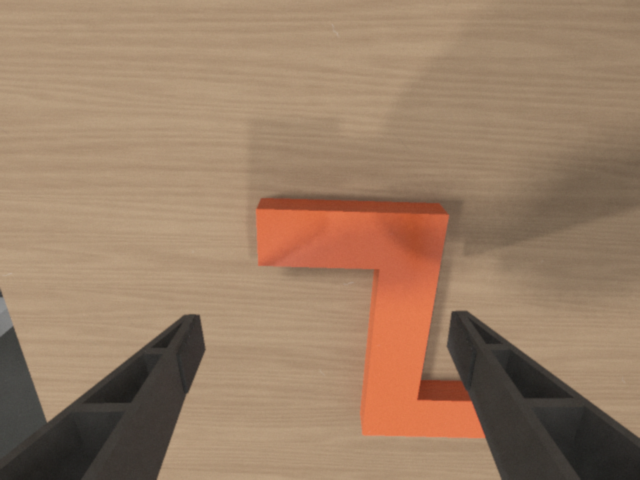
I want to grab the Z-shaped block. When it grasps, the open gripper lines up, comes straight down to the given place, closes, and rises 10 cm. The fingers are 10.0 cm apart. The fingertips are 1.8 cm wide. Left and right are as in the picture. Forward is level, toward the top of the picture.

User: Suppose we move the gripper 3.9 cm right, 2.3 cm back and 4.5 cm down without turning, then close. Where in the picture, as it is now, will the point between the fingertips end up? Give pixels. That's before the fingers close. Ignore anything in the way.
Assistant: [398, 313]

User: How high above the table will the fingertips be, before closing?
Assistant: 0.5 cm

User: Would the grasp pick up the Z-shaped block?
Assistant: Yes.

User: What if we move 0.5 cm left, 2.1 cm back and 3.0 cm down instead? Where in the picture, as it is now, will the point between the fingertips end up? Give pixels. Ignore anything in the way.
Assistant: [313, 329]

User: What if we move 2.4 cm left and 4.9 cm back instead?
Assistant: [272, 418]
